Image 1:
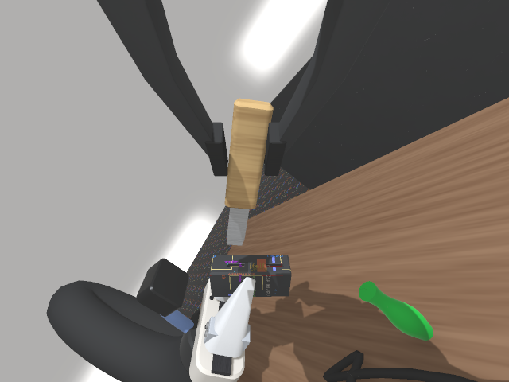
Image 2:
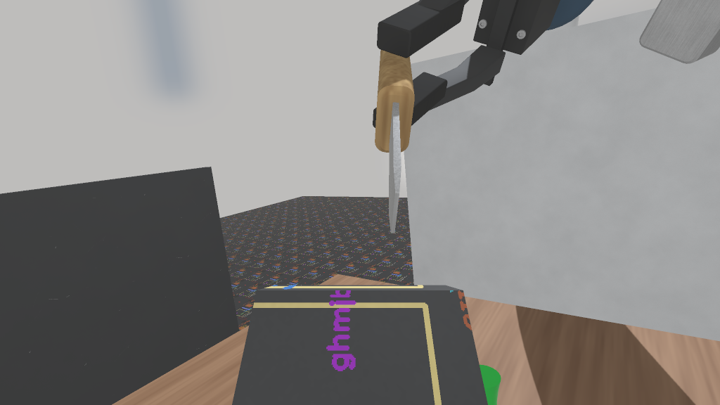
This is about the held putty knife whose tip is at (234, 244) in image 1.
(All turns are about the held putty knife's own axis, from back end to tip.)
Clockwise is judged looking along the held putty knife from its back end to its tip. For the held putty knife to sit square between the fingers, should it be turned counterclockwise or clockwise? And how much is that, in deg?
0 degrees

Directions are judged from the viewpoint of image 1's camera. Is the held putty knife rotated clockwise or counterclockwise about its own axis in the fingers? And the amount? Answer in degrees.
0 degrees
